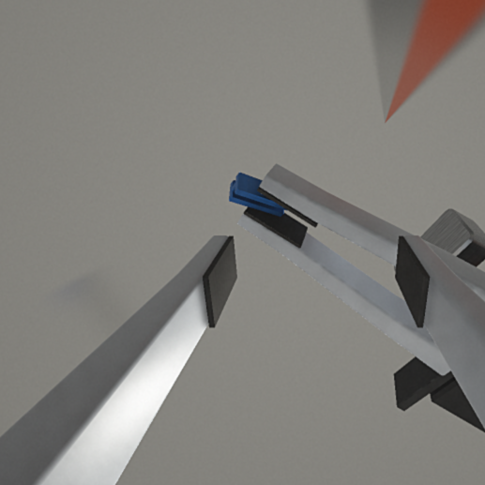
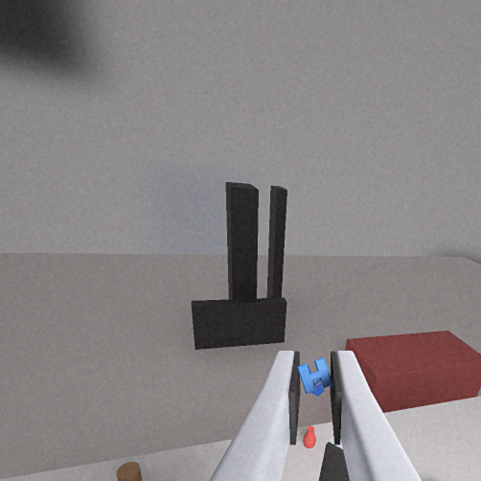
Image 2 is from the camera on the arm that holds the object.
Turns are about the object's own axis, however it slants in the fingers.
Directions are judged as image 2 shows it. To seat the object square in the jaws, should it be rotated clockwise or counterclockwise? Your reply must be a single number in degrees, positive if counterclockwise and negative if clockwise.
-18.9
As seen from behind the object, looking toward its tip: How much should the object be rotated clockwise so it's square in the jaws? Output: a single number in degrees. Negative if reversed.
18.9
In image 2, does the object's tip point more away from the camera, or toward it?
Away
